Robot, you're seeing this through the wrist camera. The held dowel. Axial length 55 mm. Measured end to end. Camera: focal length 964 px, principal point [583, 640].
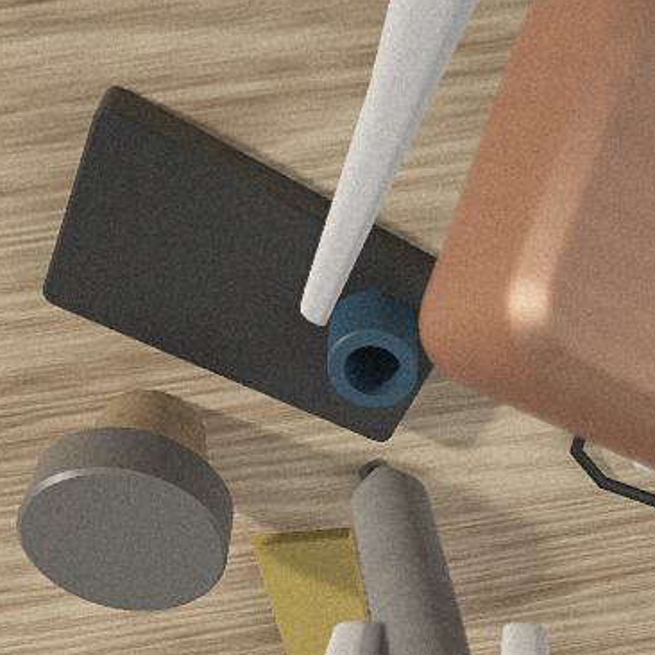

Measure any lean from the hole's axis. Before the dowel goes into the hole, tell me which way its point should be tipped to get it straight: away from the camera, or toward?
Toward
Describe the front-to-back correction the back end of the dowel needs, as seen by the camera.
Leaning away from the camera
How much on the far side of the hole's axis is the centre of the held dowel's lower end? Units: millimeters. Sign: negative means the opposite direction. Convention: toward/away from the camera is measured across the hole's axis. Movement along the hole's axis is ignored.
-29.0
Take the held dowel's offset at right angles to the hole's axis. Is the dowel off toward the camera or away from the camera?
toward the camera
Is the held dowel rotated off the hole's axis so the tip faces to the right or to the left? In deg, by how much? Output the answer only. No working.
Left, 8 degrees
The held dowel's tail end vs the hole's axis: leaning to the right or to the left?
Right
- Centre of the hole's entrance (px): [373, 371]
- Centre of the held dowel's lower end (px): [384, 475]
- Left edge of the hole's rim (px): [343, 369]
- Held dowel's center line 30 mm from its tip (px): [417, 623]
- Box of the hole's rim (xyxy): [343, 345, 401, 395]
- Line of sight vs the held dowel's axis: 37 degrees
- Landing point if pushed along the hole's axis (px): [383, 238]
